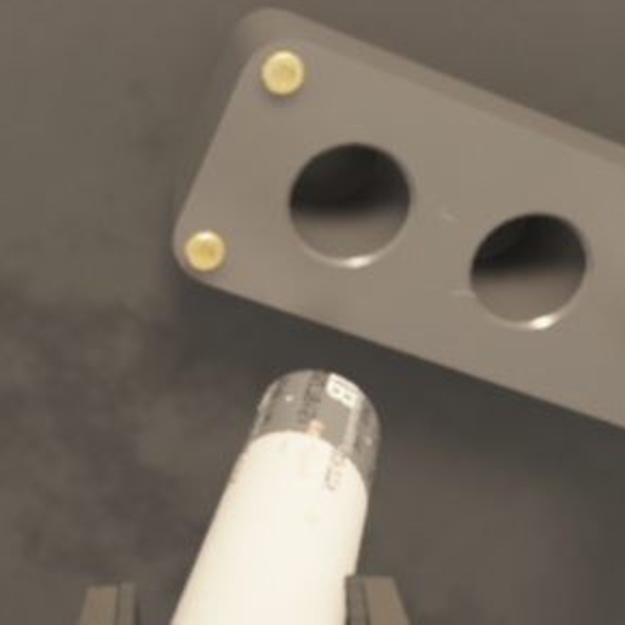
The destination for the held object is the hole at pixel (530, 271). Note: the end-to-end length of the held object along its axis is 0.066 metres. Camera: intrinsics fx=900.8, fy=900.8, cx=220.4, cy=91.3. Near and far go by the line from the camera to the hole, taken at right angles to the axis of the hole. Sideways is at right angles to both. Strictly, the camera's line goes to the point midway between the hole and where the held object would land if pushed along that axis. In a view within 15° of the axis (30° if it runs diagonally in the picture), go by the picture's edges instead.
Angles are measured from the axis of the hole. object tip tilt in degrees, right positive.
17.4

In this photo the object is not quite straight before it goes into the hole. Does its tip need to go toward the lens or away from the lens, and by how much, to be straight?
Toward the lens, 9.8°

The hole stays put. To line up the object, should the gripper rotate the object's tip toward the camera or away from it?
Rotate the tip 9.8° toward the camera.

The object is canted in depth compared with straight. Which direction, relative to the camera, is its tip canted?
Away from the camera

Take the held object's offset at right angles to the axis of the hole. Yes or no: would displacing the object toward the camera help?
Yes

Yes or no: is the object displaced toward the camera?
No

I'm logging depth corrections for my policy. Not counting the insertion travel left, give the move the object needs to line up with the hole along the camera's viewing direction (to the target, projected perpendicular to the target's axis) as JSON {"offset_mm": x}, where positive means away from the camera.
{"offset_mm": -0.7}

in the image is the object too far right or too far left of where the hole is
too far left

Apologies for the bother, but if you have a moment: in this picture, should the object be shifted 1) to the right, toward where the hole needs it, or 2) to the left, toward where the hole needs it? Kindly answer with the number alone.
1

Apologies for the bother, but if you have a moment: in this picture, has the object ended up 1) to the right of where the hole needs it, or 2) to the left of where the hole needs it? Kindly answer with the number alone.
2
